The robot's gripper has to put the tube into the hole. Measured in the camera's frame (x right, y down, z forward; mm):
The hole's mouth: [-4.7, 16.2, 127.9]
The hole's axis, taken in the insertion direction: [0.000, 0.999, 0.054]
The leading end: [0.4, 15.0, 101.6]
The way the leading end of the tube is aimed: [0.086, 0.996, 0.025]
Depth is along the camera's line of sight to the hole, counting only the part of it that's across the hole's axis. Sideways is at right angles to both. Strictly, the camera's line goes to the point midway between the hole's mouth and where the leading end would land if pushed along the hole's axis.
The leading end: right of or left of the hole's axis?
right

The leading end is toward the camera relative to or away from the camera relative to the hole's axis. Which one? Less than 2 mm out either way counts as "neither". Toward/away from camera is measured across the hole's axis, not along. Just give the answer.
toward

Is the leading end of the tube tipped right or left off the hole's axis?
right
